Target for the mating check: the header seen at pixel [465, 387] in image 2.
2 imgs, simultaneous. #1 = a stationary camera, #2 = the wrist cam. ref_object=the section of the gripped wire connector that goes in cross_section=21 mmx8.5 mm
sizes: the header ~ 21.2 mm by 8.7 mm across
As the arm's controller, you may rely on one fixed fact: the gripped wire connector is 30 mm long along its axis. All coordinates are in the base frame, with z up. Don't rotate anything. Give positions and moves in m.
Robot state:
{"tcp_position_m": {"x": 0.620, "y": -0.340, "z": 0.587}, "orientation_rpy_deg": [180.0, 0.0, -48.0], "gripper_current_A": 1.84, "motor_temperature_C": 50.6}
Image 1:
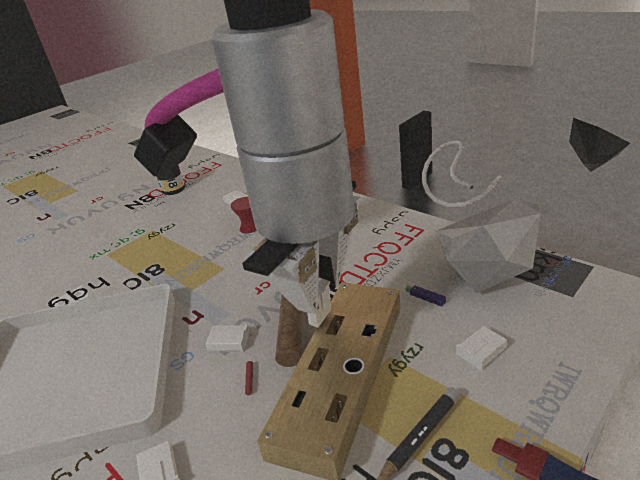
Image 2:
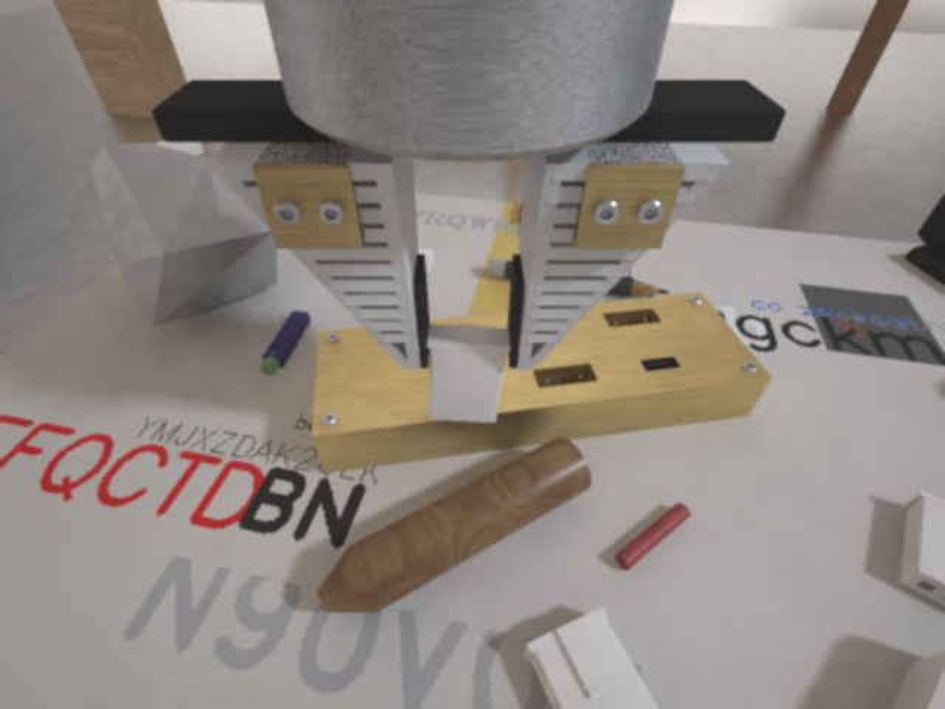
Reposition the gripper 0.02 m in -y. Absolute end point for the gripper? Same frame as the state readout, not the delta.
{"x": 0.620, "y": -0.360, "z": 0.587}
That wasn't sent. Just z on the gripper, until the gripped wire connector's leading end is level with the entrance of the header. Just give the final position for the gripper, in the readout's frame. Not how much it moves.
{"x": 0.620, "y": -0.340, "z": 0.584}
